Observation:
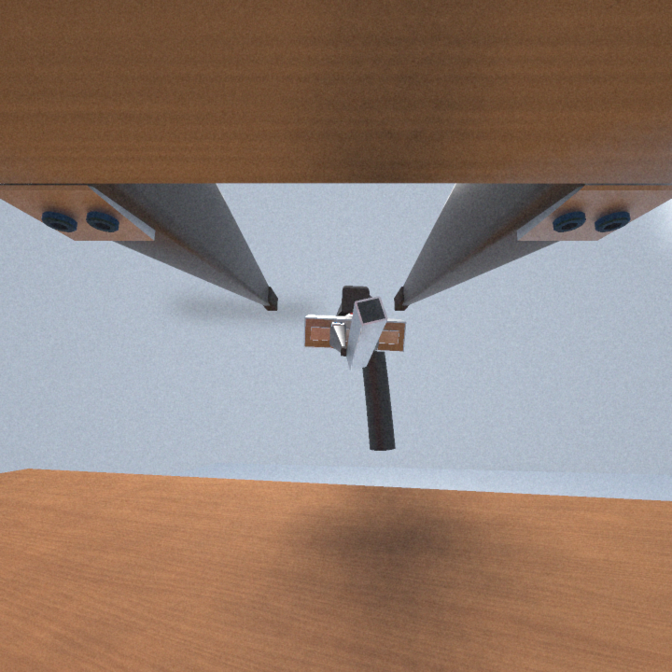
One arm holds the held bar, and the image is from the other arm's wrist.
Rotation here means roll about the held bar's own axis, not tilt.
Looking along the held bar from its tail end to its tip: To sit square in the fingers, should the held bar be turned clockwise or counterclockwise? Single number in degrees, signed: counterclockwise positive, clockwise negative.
17

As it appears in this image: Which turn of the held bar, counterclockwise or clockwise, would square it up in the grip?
clockwise
